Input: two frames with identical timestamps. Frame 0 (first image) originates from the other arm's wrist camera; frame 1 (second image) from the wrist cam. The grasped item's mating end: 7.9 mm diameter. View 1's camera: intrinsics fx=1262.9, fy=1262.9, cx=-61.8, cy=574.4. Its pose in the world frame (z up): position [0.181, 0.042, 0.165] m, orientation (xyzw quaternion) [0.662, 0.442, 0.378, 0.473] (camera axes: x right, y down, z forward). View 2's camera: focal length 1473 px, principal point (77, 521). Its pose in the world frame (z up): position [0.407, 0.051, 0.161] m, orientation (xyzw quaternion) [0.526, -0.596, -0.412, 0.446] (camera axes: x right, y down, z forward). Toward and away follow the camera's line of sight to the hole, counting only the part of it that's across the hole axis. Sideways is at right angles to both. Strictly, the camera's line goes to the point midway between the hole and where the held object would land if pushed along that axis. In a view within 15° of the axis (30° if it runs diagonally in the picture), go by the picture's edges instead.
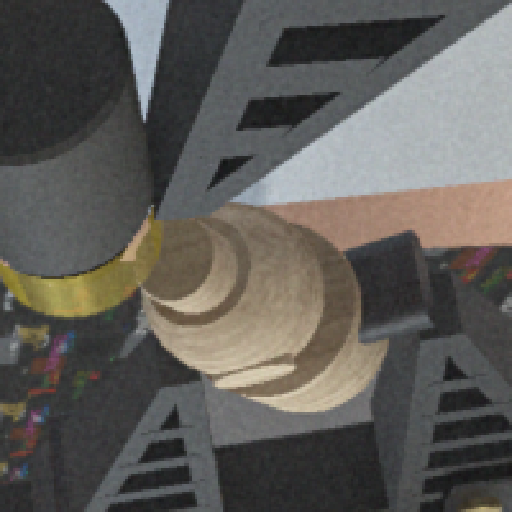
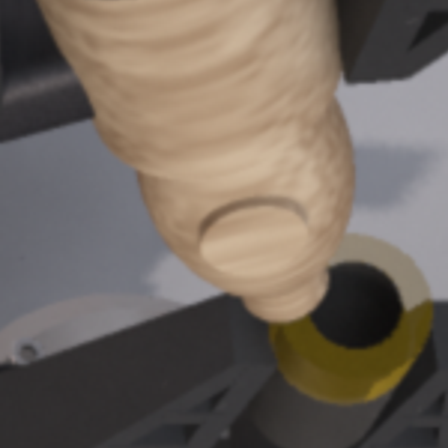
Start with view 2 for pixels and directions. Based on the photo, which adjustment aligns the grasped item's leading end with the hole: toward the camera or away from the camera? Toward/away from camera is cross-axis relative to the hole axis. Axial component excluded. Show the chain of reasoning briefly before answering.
View 2: leading end at (284, 285), hole at (355, 305)
View 1: leading end at (173, 258), hole at (77, 238)
Let g be the gap along the axis, d the offset away from view 2's camera, and s the offset to the right in view 2
s ≈ -6.6 mm
In view 2 it looks -1.1 mm out along the axis: 0.44 g + 0.9 d + 0.05 s = -1.1
In view 1 it looks 4.6 mm out along the axis: 0.5 g - 0.81 d + 0.3 s = 4.6
Solving: g = 6.6 mm, d = -4.1 mm
=> Away
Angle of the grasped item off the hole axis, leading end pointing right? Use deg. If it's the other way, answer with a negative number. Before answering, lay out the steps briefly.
Leading end at (284, 285)
30 mm back along its center line: (207, 54)
If it were straight, that would be at (351, 105)
The difference has a component of 154.9 px left
At about 14.19 px/mm, that's 154.9 / 14.19 = 10.9 mm
Its back end leans asin(10.9 / 30) = 21° that way, so its leading end points right
=> +21
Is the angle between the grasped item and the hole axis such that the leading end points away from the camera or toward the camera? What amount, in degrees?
2° toward
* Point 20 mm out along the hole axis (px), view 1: (108, 335)
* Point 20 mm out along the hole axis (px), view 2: (405, 204)
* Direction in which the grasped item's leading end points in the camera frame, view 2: [0.30, 0.41, 0.86]
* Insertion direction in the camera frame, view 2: [-0.02, 0.26, 0.96]
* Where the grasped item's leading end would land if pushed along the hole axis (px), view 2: (273, 314)
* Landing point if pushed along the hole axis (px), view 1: (167, 222)
